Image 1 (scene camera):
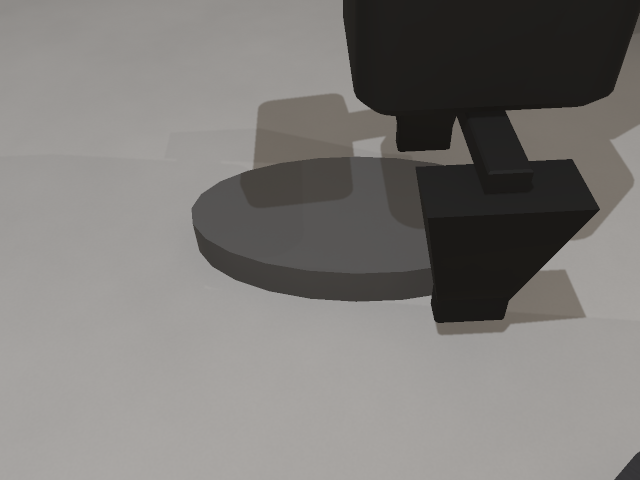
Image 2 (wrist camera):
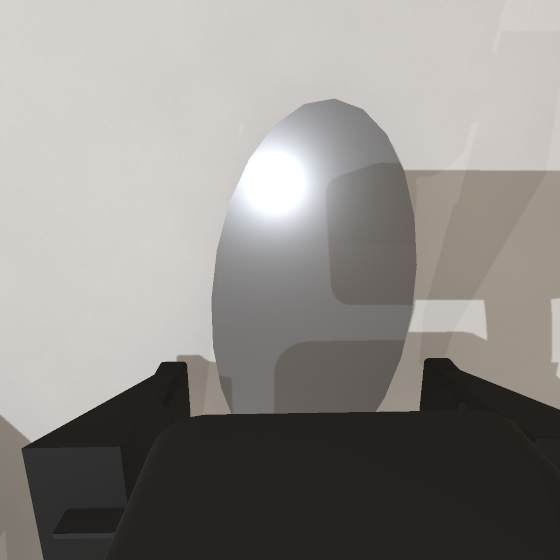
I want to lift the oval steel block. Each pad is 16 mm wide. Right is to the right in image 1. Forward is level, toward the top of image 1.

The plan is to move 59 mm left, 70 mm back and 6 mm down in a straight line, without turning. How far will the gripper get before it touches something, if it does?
About 10 mm
